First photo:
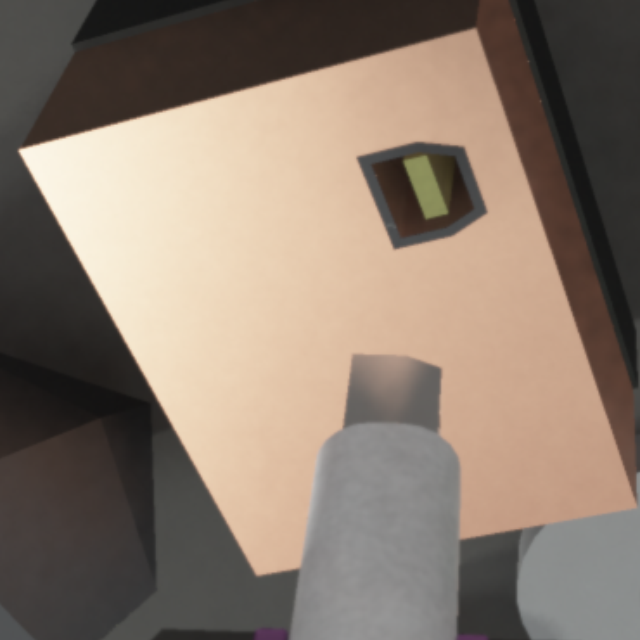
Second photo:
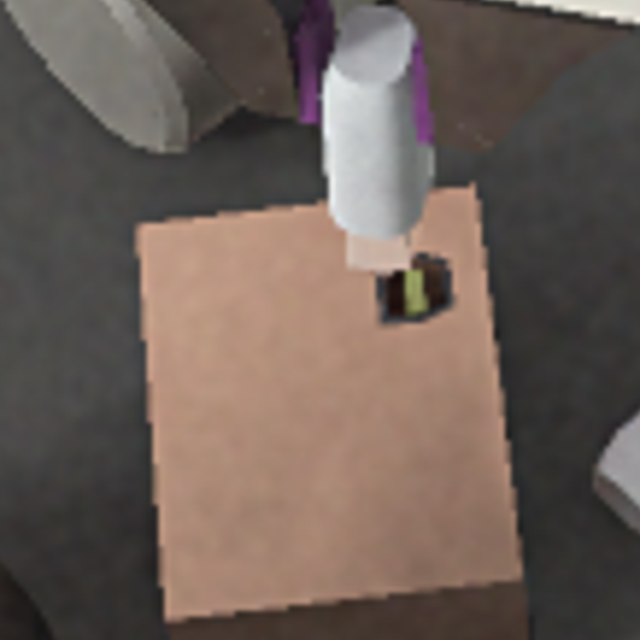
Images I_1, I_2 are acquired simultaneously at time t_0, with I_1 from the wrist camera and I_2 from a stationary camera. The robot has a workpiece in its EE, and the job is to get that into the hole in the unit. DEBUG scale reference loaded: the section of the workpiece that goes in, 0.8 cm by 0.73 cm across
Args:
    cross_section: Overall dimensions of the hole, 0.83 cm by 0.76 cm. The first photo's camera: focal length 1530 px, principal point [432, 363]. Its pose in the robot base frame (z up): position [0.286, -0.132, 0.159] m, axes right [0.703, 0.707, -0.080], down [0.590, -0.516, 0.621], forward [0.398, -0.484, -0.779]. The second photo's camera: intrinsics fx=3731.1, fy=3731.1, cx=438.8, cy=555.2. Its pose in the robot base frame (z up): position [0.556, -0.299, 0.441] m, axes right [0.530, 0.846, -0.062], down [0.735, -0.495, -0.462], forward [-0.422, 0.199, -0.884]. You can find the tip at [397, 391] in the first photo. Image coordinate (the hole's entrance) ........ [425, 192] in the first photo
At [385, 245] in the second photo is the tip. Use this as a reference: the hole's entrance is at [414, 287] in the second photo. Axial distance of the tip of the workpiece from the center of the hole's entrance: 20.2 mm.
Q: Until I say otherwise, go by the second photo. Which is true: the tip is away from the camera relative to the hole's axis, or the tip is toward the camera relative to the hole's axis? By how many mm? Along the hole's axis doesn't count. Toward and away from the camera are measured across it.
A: 6.2 mm toward
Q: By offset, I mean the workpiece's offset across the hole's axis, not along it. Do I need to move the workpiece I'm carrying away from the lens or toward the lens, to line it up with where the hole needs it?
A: I need to move it away from the lens.
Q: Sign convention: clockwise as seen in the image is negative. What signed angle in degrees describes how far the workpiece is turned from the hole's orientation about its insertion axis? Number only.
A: -19
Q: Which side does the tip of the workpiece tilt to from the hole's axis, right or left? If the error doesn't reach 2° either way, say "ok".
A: left
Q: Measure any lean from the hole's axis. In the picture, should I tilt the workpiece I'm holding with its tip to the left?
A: No
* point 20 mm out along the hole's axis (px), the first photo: [404, 325]
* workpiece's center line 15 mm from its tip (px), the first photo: [386, 516]
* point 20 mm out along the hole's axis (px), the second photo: [402, 200]
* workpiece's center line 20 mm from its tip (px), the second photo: [379, 151]
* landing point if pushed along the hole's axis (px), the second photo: [397, 331]
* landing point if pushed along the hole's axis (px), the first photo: [419, 253]
